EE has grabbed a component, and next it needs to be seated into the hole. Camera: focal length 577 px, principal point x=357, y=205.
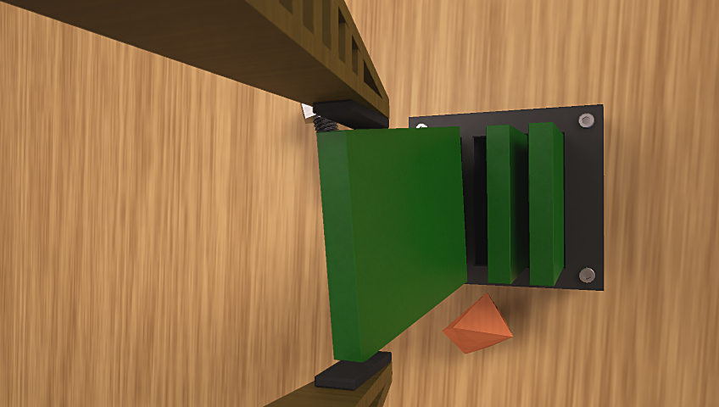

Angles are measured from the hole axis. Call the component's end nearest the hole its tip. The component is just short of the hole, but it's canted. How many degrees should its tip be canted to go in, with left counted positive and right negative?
+5°

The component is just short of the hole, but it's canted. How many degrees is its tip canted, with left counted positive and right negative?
-5°

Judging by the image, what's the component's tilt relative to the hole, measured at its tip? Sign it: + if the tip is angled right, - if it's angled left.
5°

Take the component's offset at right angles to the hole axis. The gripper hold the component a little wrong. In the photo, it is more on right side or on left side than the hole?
Left side

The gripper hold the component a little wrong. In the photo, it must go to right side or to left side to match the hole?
Right side

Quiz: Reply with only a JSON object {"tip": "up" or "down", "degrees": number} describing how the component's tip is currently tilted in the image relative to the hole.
{"tip": "up", "degrees": 6}

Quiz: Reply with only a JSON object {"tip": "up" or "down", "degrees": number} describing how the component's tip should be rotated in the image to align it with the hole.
{"tip": "down", "degrees": 6}

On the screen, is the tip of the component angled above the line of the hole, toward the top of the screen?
Yes
